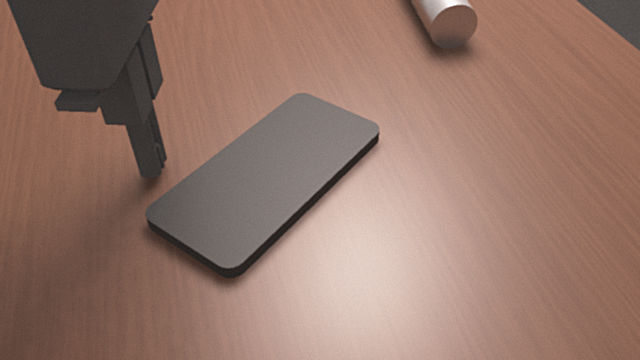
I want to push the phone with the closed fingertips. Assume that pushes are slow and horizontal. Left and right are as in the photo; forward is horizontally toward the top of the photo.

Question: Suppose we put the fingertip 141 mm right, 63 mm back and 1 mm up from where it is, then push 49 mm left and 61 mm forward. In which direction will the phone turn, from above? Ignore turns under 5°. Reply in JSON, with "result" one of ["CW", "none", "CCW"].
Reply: {"result": "CCW"}
